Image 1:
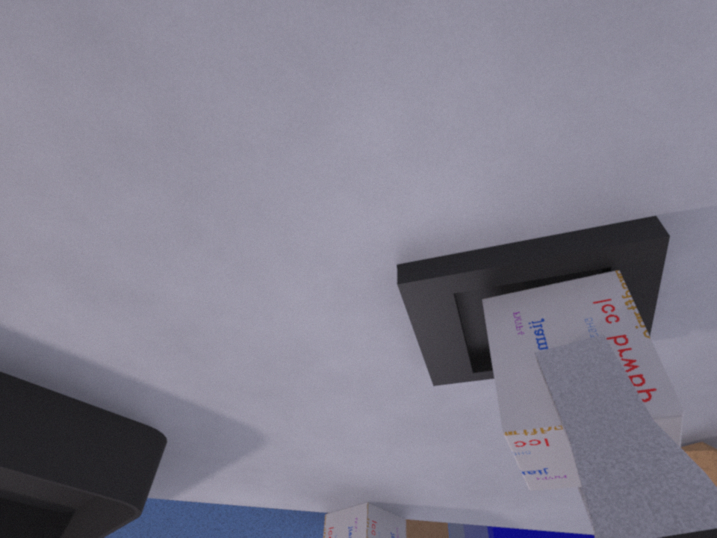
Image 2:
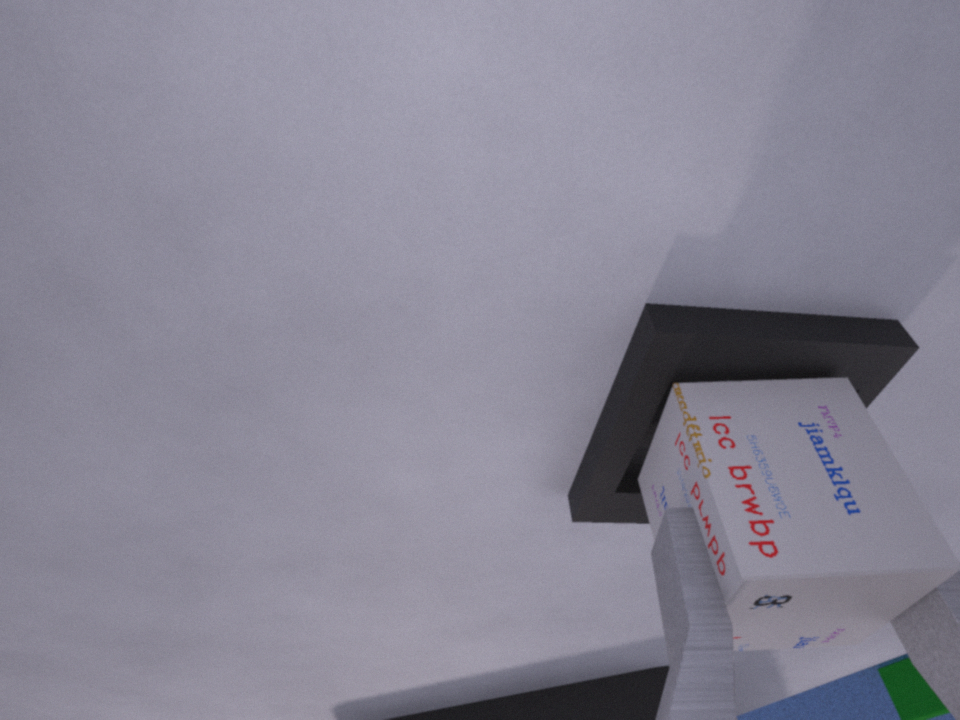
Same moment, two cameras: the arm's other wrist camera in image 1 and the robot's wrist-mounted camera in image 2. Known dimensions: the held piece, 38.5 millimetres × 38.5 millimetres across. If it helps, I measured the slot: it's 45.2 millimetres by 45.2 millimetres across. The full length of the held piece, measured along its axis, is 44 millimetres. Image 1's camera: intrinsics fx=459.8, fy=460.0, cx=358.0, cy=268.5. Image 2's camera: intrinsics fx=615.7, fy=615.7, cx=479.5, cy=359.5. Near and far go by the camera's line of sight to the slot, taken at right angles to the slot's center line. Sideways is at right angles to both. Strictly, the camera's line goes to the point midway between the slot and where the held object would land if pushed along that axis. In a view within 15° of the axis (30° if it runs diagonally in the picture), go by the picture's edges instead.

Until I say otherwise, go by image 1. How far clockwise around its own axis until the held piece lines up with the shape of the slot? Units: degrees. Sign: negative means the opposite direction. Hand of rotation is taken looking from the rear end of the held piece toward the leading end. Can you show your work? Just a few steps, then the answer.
Across its leading end, its midline runs from [496, 333] to [619, 310]
Matched to the slot, that would run from [495, 330] to [619, 314]
So it's rolled about 6° anticlockwise
=> 6
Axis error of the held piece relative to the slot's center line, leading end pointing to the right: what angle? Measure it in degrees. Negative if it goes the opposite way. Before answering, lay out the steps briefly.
Leading end at [555, 322]
10 mm back along its center line: [563, 348]
If it were straight, that would be at [564, 348]
The difference has a component of 1.1 px to the left
At about 3.49 px/mm, that's 1.1 / 3.49 = 0.3 mm
Its rear end leans asin(0.3 / 10) = 2° that way, so its leading end points to the right
=> 2
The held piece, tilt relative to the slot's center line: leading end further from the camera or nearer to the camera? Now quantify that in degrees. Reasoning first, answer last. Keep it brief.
If it were straight, the held piece would be seen about 53° from end-on
It's seen about 54° from end-on
Its rear end leans 54 - 53 = 1° further from the camera, so its leading end points nearer to the camera
=> nearer, 1°
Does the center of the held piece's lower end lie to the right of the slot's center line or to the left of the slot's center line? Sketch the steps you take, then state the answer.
Leading end at [555, 322], slot at [532, 327]
Gap along the axis ≈ 0.9 mm
Pushed straight in, it lands at [554, 320]
Its miss has a component of 22.9 px to the right
Scale that way ≈ 3.25 px/mm
Offset = 22.9 / 3.25 = 7.0 mm
=> right
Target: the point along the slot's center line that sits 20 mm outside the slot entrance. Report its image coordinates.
[548, 379]
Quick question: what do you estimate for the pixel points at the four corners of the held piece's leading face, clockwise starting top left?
[483, 298], [616, 270], [622, 344], [507, 363]
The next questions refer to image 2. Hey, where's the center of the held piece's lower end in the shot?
[732, 431]
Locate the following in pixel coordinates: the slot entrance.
[726, 445]
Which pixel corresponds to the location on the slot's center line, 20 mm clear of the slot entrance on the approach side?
[755, 517]
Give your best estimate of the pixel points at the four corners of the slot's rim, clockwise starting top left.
[671, 380], [859, 390], [770, 497], [614, 492]
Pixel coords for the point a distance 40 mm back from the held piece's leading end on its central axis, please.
[799, 596]
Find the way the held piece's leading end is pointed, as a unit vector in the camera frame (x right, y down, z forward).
[-0.05, -0.73, 0.68]
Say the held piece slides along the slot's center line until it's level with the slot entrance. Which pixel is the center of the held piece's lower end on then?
[731, 428]
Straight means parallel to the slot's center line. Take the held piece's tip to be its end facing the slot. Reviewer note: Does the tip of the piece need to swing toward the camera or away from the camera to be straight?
The tip needs to swing 2° away from the camera.
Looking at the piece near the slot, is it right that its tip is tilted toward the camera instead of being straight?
Yes
